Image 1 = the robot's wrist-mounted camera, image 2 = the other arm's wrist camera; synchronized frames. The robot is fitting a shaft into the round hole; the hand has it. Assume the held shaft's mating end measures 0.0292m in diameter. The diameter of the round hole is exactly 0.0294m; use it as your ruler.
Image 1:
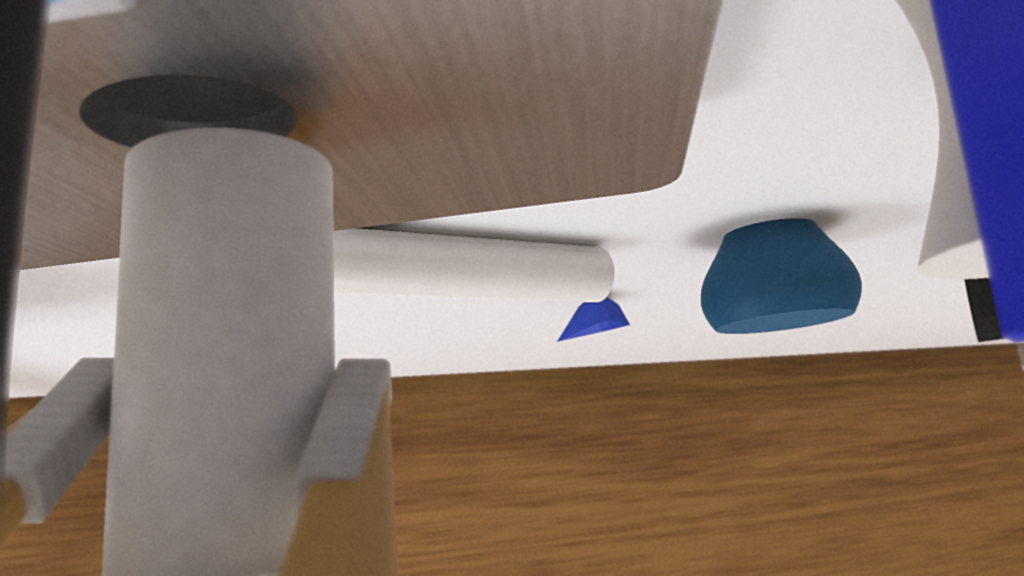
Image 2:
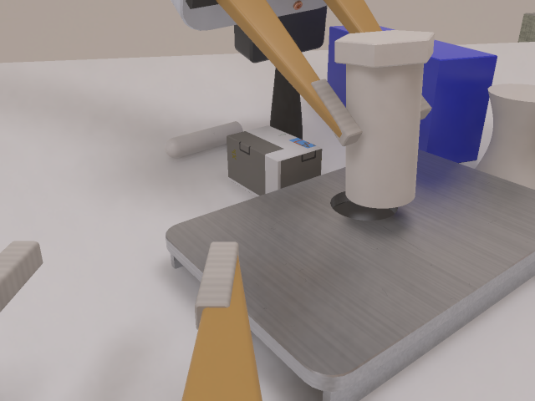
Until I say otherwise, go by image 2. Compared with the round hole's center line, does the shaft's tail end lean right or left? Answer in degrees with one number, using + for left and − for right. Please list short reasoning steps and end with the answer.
Leading end at [379, 193]
50 mm back along its center line: [383, 76]
If it were straight, that would be at [392, 77]
The difference has a component of 8.4 px left
At about 2.65 px/mm, that's 8.4 / 2.65 = 3.2 mm
Its tail end leans asin(3.2 / 50) = 4° that way, so its leading end points right
Answer: 4
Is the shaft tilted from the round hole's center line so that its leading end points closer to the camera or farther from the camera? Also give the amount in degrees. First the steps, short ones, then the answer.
If it were straight, the shaft would be seen about 64° from end-on
It's seen about 66° from end-on
Its tail end leans 66 - 64 = 2° farther from the camera, so its leading end points closer to the camera
Answer: 2° closer
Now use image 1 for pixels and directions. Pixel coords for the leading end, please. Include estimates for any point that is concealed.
[232, 170]
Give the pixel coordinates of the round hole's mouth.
[192, 119]
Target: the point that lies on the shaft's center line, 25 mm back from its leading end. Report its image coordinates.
[228, 336]
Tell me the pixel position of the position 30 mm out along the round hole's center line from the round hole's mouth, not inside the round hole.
[196, 324]
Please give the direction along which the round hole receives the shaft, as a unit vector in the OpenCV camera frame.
[-0.09, -0.97, 0.21]
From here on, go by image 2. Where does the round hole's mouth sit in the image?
[363, 204]
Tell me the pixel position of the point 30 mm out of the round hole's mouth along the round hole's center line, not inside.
[369, 140]
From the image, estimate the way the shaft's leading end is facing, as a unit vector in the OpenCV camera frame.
[0.06, 0.91, 0.42]
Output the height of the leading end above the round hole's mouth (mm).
6.4
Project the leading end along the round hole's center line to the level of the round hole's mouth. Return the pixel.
[378, 206]
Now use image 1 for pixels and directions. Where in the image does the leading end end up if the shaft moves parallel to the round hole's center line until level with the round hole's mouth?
[230, 130]
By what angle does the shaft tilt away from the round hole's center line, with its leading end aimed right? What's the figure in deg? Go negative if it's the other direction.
3
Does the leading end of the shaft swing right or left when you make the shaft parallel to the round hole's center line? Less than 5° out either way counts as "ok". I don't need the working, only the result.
ok
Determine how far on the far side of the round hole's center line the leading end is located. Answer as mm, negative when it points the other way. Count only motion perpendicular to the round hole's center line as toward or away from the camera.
3.7
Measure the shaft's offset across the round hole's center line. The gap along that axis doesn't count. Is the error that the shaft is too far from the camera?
Yes
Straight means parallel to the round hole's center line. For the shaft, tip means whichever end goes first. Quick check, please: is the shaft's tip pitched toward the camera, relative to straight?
No
